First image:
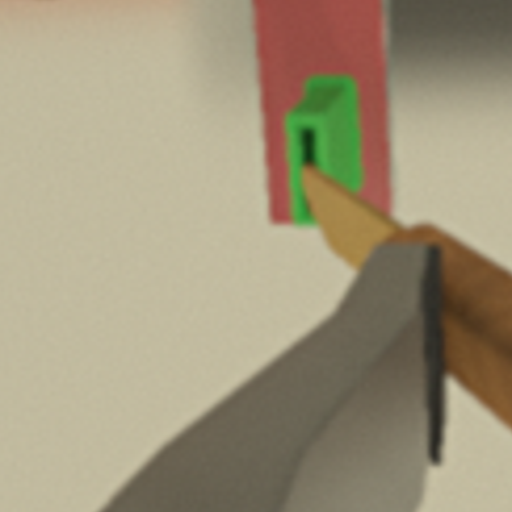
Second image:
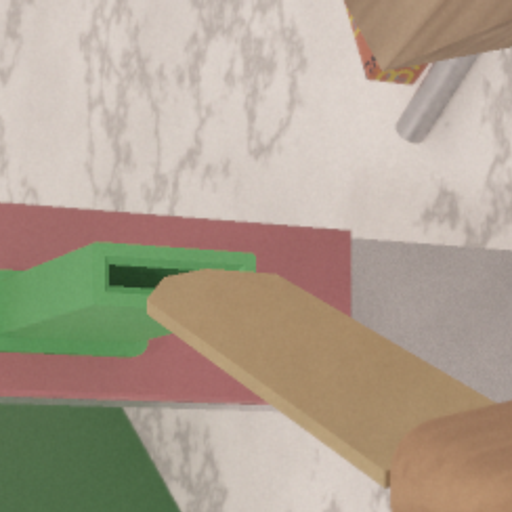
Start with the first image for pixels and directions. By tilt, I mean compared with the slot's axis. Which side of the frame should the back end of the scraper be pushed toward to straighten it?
Left
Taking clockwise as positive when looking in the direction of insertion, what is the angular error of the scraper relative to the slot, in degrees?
-14°
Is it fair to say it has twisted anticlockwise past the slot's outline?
Yes
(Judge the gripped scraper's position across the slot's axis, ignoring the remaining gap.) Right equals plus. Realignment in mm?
-1.4 mm
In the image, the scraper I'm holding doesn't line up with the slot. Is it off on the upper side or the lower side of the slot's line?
lower
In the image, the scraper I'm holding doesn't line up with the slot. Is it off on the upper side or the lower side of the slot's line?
lower
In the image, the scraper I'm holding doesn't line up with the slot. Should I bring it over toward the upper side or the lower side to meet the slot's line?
upper
